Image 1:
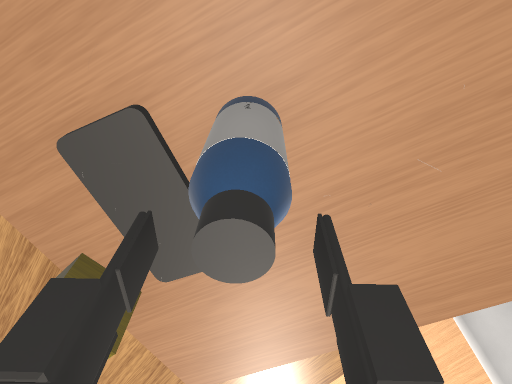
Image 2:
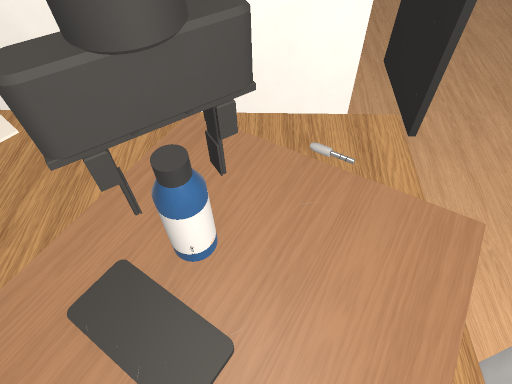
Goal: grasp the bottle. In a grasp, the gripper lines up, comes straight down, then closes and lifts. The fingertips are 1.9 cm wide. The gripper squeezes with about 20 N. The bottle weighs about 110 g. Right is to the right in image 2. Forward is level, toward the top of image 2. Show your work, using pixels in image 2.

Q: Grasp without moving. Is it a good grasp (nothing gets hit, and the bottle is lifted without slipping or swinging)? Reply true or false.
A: Open fingertips: (138, 204) and (215, 168)
Their height above the table: 9.8 cm
Way in: clear.
The fingers overlap it by 2.3 cm from their tips.
Width at the pads: 2.9 cm
Once gripped, the pads press on it about 25° from head-on.
Weight: about 110 g
Center of mass: (186, 211), 0.7 cm horizontally from the middle of where it's gripped
The pads can hold that.
Answer: true
